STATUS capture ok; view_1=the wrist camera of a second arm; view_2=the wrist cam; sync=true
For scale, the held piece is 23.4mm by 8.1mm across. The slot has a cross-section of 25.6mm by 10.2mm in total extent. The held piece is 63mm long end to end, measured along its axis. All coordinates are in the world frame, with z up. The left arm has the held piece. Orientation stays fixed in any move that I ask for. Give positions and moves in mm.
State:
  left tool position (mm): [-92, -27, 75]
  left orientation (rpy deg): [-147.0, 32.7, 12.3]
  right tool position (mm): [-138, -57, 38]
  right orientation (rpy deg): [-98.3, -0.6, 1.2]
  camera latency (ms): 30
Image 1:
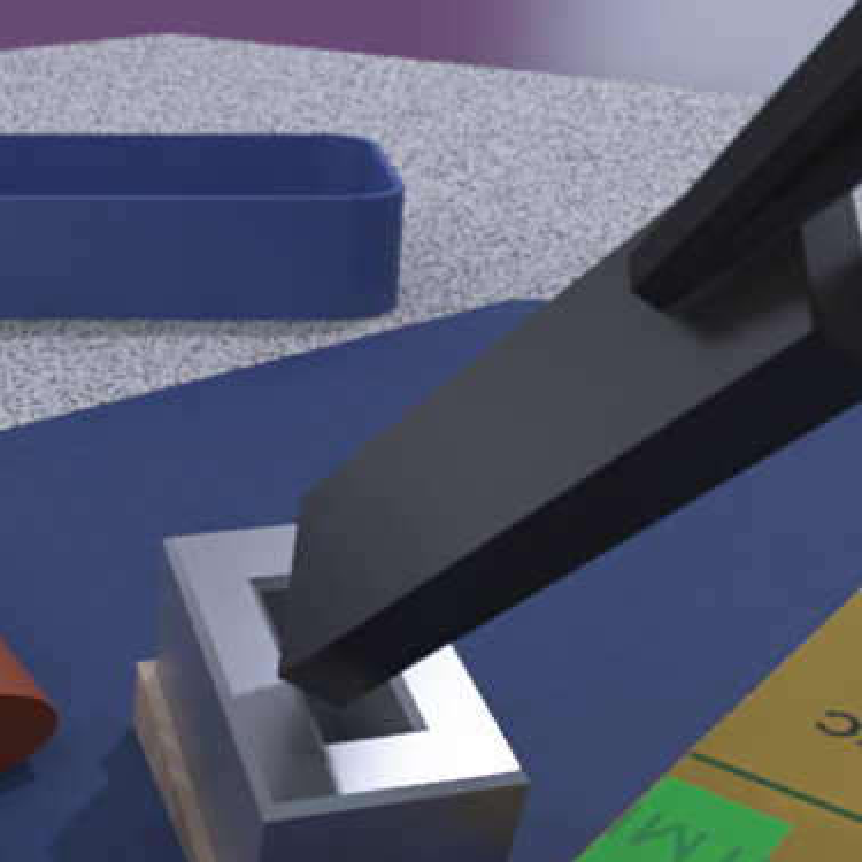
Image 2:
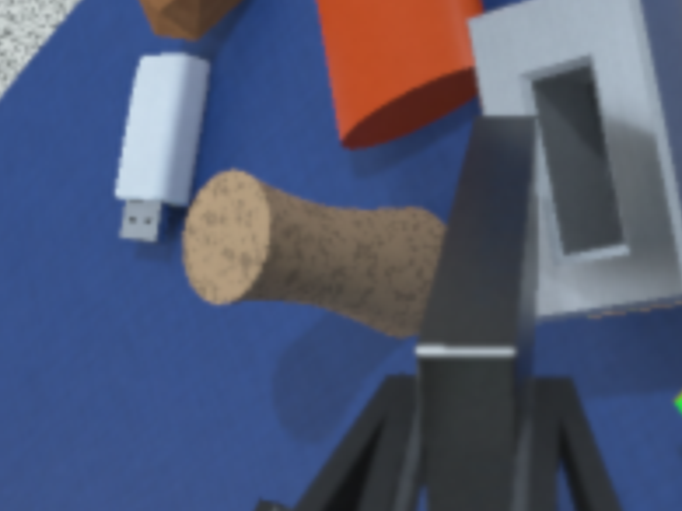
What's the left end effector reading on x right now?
-92 mm
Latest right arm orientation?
[-98.3, -0.6, 1.2]
